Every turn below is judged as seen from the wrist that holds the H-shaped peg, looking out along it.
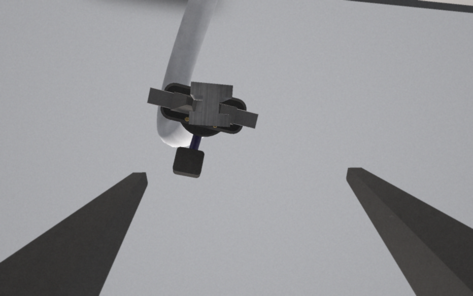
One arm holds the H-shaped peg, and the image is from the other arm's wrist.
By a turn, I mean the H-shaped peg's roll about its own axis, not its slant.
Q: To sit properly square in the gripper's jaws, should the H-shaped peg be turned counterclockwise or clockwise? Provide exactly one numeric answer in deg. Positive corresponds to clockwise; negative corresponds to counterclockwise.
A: -9.2
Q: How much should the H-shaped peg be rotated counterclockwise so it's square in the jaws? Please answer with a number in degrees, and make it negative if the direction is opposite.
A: 9.2
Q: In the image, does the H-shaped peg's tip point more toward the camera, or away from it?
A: Toward
